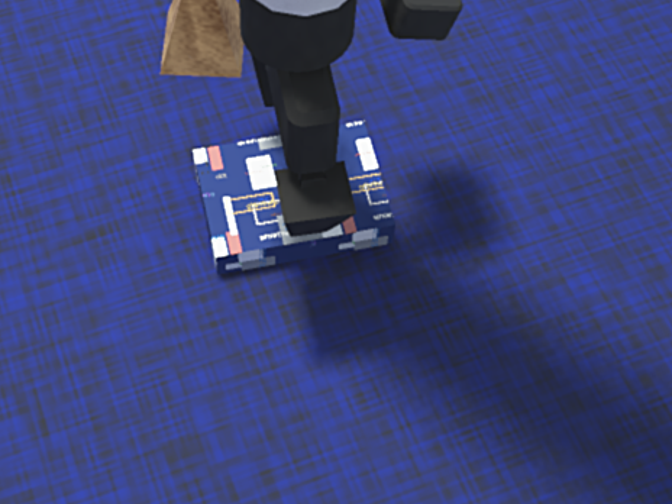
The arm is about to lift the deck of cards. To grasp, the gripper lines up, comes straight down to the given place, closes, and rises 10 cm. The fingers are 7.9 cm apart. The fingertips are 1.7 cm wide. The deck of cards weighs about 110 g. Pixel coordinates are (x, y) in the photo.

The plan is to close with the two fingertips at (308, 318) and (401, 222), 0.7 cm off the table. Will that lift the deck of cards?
No.
